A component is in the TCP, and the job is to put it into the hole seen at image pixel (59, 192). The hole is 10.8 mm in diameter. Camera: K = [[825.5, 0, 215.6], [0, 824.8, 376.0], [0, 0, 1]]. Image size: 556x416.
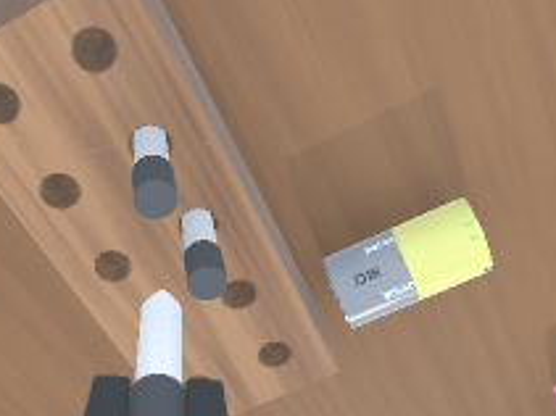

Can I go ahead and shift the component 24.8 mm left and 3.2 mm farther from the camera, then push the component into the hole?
Not yet. Swing the component's back end 5° right and 5° farther from the camera, pivoting on its tip. Then make that move, and guide it straight in.
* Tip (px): x=162, y=293
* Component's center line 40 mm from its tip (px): x=157, y=401
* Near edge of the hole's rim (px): x=58, y=174
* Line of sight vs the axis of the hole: 29°
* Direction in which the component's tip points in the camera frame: [-0.03, -0.59, 0.81]
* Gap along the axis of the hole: 51.3 mm
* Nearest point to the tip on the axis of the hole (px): x=51, y=304
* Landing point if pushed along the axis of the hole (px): x=151, y=183
